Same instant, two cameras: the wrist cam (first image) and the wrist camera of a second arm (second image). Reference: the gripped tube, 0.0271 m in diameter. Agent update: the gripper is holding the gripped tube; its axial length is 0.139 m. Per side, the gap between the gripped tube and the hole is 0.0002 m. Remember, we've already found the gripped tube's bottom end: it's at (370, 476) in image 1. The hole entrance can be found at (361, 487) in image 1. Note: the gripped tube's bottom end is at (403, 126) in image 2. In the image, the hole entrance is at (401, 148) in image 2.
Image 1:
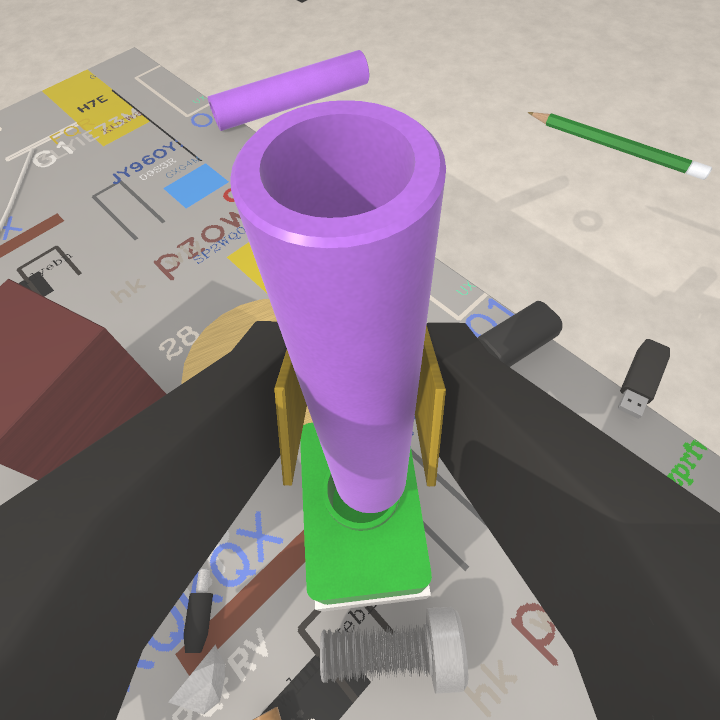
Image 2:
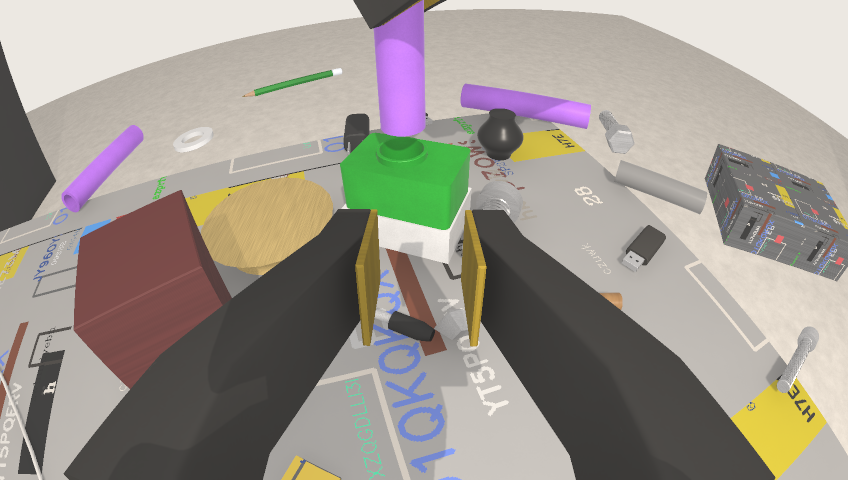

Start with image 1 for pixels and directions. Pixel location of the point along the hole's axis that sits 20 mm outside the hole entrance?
(358, 473)
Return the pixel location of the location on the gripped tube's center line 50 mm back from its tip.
(365, 427)
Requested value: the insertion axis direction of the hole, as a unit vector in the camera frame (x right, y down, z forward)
[0.04, 0.50, 0.87]
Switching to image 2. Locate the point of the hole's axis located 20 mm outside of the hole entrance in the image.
(400, 119)
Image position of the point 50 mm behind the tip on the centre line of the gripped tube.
(399, 46)
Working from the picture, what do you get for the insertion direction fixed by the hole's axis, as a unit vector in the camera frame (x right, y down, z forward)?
[0.01, 0.74, 0.67]
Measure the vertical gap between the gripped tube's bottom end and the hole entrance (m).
0.0133 m
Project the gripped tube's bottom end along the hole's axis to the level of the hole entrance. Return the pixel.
(403, 145)
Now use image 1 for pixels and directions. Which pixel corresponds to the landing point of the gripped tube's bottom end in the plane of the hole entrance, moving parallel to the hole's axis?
(371, 485)
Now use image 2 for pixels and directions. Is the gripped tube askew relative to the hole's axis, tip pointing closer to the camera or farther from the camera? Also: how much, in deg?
0 deg
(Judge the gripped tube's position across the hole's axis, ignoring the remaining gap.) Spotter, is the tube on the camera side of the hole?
No
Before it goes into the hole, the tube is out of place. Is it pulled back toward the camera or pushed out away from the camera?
Pushed out
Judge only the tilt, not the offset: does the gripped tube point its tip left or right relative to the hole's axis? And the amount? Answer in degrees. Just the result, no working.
0 deg
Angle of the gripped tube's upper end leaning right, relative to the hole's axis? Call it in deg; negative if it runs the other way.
0
